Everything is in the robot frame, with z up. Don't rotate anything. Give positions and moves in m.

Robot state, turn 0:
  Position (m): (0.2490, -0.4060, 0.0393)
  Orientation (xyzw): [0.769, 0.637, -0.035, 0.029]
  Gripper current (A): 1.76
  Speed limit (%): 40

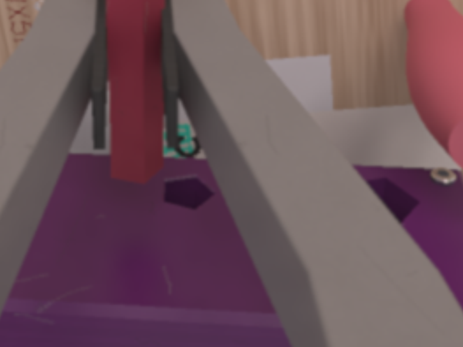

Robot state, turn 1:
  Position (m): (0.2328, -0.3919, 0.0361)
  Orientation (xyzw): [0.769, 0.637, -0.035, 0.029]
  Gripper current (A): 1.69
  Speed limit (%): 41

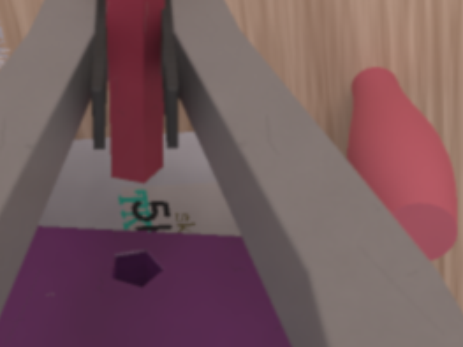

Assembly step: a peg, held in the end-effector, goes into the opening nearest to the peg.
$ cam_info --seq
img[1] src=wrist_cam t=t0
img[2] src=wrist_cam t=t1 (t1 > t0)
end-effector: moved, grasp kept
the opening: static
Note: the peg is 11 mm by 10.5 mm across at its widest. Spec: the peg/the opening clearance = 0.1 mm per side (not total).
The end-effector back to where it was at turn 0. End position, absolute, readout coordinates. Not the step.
(0.2490, -0.4060, 0.0393)

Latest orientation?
[0.769, 0.637, -0.035, 0.029]

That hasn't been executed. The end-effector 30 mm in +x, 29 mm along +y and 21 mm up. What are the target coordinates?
(0.2628, -0.3629, 0.0571)
